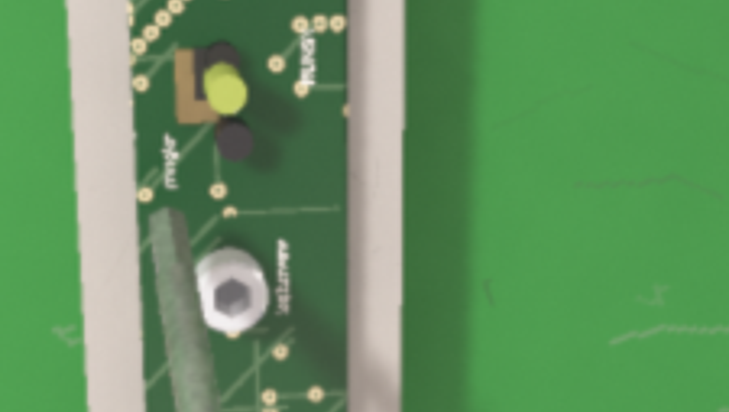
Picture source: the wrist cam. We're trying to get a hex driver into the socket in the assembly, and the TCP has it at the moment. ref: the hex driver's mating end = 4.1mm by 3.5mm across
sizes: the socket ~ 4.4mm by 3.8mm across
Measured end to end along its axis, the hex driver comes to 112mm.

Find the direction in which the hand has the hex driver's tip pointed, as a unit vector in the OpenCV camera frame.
[-0.08, -0.70, 0.71]
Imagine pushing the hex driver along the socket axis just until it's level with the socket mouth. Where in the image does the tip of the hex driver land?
[165, 214]
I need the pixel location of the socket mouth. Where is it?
[232, 298]
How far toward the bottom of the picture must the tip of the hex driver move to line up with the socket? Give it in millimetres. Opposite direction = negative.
9
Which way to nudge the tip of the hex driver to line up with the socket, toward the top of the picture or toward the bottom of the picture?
Down
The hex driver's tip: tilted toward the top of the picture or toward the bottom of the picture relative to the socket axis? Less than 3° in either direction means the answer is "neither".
Up
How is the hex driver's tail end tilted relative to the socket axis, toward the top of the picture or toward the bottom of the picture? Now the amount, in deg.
20° down
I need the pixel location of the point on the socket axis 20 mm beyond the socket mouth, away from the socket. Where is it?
[248, 354]
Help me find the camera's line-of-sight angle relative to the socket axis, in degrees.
16
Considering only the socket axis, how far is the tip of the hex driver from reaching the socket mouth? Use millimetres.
3 mm
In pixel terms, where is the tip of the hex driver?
[166, 221]
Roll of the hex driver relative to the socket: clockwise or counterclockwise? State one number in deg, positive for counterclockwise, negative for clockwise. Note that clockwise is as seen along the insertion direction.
-1
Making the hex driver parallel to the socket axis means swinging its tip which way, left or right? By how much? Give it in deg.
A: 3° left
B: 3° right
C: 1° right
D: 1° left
B
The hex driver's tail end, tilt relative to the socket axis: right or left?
Right
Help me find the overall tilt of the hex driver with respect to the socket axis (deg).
20
